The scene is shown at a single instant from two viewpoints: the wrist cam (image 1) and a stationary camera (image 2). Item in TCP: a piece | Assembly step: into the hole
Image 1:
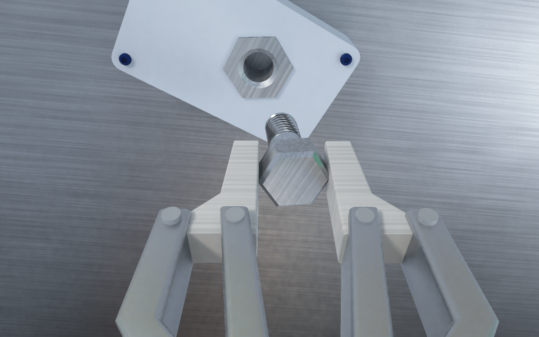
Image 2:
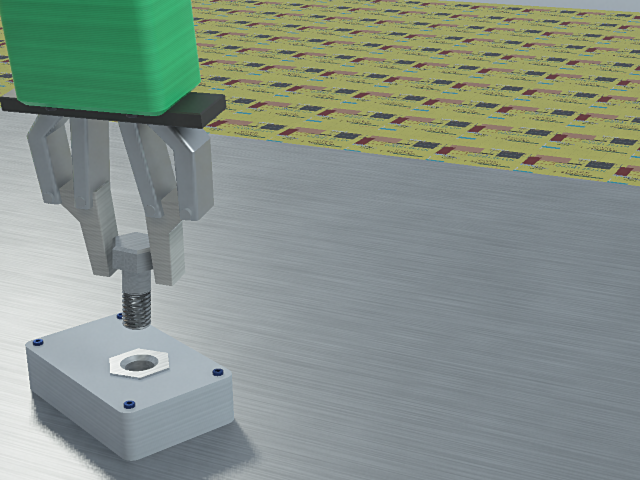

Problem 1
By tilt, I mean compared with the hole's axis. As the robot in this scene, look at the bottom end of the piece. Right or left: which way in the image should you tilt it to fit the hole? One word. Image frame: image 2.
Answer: right
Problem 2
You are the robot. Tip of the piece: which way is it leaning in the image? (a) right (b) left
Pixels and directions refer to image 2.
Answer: b
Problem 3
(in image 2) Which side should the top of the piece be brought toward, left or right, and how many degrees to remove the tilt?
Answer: Left, 4°
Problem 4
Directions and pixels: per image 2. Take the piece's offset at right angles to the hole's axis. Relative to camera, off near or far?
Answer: Near
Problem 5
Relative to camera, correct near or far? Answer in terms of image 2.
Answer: Far
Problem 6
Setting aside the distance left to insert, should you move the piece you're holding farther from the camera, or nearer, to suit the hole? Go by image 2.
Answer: Farther
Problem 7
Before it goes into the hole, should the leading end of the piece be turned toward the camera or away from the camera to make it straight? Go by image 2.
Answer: toward
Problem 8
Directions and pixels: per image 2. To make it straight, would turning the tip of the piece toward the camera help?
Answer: Yes
